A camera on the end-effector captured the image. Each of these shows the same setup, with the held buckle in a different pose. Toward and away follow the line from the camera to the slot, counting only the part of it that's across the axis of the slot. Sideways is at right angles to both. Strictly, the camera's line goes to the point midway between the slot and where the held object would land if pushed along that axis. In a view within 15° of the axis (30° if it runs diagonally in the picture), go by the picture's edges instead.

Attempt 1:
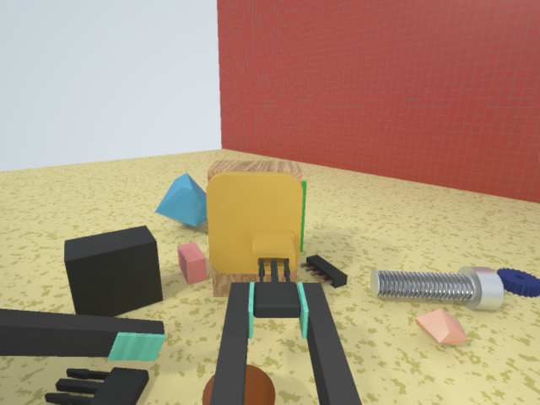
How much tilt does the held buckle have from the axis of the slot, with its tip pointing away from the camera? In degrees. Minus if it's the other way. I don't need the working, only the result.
0

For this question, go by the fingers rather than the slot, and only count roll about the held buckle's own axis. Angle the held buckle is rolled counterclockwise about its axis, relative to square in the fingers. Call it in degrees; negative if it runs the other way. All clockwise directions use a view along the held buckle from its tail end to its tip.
0

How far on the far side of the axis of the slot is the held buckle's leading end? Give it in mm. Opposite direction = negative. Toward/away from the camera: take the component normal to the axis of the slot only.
0.0

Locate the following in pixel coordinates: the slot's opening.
(273, 262)

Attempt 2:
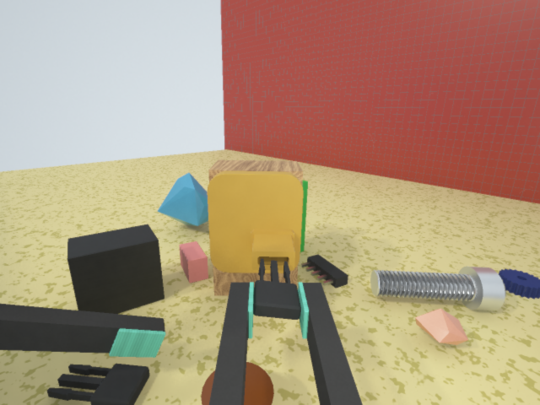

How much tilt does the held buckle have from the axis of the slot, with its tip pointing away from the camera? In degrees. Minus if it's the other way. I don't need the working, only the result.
0

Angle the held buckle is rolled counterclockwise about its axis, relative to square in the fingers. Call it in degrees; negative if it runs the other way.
-7

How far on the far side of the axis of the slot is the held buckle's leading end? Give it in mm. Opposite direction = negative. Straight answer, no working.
0.1

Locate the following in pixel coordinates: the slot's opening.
(273, 260)

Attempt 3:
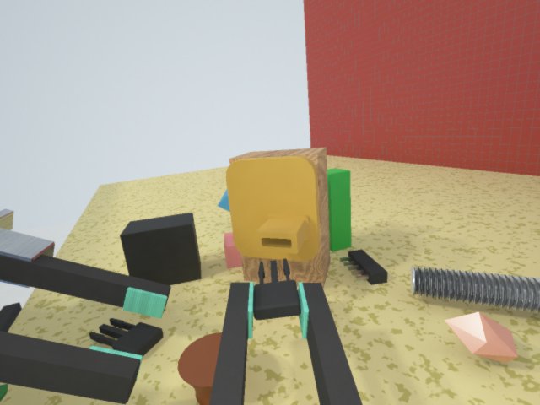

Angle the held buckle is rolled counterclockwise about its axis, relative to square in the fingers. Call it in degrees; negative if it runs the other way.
9

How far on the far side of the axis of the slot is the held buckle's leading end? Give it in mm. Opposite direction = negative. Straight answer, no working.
9.4

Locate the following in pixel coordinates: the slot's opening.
(276, 242)

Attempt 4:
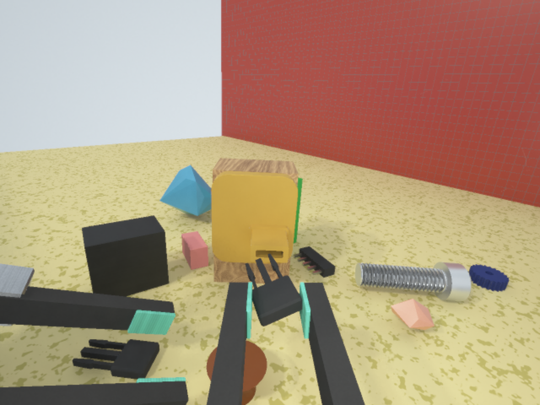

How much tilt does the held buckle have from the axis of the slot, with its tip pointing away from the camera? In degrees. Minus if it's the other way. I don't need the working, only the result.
-1

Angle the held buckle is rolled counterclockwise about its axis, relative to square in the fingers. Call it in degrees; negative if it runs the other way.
17

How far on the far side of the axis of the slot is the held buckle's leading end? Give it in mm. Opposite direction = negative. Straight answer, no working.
-10.3

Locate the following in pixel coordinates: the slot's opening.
(269, 254)

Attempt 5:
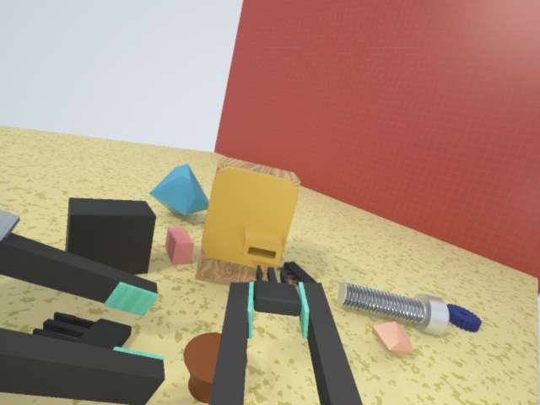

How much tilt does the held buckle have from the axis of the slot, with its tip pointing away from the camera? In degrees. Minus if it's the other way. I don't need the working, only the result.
6

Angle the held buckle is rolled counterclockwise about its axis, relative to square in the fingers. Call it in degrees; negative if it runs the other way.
-9

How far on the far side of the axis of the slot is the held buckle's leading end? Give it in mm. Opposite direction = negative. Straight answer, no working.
1.1

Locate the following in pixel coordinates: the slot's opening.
(261, 252)

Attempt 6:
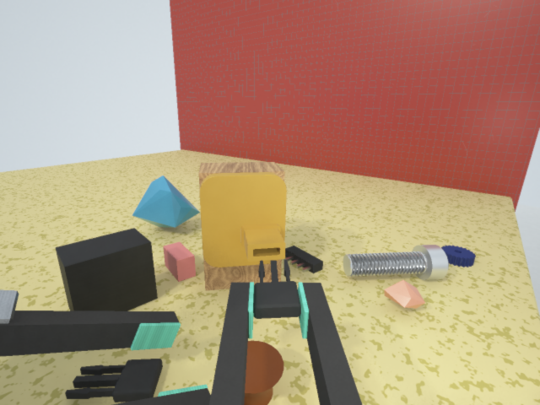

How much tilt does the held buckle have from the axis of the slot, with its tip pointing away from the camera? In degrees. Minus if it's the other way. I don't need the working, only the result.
3

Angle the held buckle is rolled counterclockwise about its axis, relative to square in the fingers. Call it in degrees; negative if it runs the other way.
3

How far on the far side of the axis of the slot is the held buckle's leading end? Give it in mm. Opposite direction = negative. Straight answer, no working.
-5.1

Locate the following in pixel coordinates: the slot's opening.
(266, 252)

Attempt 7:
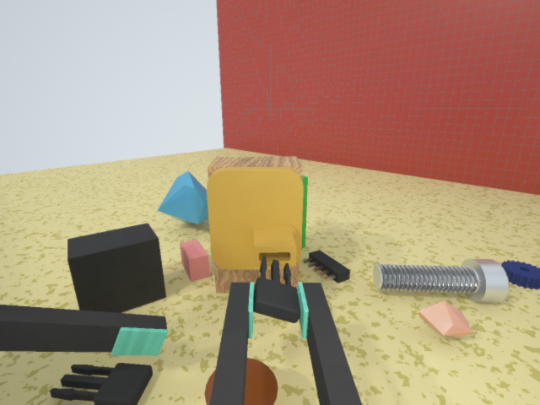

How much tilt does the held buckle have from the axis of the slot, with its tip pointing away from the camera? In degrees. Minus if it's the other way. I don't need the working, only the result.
0

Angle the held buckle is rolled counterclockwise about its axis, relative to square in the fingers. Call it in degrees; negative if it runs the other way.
-18

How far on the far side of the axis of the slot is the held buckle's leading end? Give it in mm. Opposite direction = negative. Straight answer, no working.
2.7

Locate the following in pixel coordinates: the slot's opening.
(274, 256)

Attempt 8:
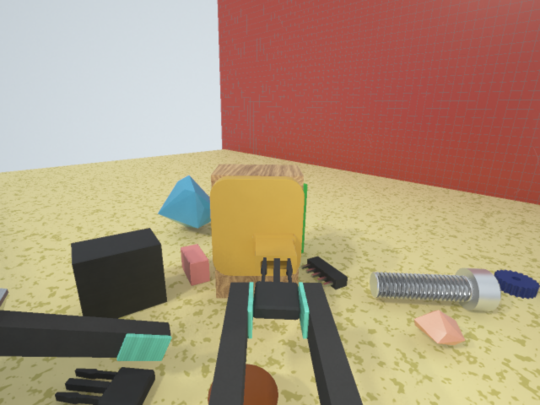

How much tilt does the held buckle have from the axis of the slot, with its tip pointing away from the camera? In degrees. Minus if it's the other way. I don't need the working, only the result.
-3

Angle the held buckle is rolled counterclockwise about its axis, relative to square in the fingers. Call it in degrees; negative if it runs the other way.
0

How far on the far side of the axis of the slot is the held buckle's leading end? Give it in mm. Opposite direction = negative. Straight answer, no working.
-5.6

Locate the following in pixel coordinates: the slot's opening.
(275, 264)
